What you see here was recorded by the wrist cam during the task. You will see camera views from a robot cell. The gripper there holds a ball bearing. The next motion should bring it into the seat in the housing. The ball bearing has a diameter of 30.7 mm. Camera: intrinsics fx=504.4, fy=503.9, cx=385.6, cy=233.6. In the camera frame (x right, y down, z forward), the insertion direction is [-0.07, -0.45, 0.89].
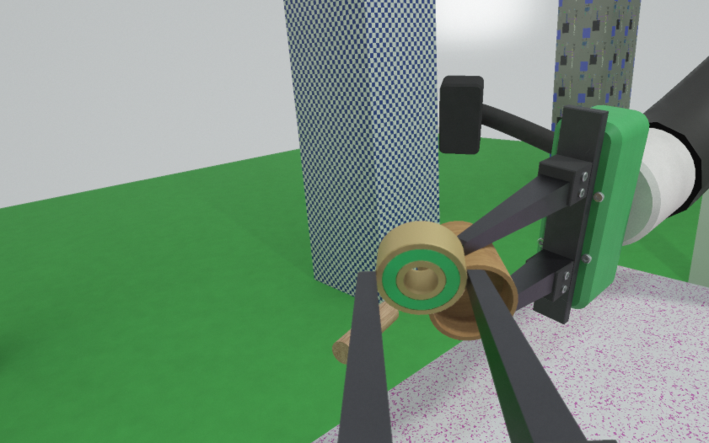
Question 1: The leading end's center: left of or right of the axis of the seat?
Left
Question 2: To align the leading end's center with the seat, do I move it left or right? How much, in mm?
Right, 12.8 mm
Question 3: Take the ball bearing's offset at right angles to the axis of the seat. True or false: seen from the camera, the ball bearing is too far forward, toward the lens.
True
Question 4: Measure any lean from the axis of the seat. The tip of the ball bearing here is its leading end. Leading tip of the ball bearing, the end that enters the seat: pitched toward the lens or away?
Toward the lens
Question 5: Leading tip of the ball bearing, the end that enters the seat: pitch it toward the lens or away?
Away
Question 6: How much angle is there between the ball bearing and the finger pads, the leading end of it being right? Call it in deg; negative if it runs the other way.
7
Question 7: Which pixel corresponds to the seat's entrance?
(473, 304)
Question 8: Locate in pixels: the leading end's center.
(420, 257)
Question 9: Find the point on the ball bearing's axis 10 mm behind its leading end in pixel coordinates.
(420, 275)
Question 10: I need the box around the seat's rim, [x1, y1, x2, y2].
[432, 269, 513, 336]
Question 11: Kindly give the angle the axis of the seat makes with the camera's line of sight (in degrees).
37°
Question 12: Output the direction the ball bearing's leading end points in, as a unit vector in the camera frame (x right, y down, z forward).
[0.05, -0.55, 0.83]
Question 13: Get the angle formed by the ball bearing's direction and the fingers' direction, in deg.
7°
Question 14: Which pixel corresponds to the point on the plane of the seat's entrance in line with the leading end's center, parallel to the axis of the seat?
(419, 253)
